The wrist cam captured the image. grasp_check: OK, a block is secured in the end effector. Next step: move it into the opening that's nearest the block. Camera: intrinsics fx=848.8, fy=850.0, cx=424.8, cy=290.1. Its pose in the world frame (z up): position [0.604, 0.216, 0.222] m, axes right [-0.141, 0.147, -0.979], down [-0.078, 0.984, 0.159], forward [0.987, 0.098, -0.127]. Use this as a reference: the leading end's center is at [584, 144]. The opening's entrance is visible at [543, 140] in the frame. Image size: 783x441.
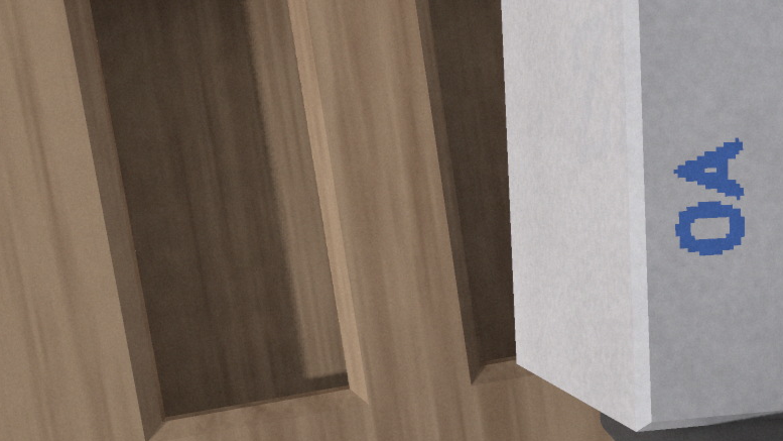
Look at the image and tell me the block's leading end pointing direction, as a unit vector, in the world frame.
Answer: [1.00, 0.01, 0.02]
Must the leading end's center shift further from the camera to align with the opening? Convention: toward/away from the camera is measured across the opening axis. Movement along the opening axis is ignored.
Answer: No
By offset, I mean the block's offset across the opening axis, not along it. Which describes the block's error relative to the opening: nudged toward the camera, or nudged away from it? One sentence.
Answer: It's nudged away from the camera.
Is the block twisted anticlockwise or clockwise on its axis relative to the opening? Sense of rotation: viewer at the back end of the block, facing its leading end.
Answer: Clockwise
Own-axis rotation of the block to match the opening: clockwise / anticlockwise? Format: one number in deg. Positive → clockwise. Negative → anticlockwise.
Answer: -6
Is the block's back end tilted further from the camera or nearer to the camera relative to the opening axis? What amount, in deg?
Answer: Further, 1°
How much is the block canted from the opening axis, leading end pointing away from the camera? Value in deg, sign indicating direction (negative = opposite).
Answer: -1
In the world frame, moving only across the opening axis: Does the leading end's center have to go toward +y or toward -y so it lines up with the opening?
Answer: -y
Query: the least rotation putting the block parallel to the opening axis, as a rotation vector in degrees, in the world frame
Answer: [0, 1, 0]
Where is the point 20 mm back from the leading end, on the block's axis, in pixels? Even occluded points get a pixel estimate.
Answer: [655, 122]
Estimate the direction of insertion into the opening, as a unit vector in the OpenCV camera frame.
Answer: [-0.14, -0.08, 0.99]
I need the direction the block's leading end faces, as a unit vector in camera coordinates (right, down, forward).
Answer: [-0.16, -0.07, 0.99]
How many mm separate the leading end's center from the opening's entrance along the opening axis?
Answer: 8 mm
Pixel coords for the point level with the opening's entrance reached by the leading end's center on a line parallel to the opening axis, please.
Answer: [564, 149]
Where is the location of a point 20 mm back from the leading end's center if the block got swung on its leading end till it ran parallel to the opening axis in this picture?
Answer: [651, 124]
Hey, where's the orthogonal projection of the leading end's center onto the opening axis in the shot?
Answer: [562, 133]
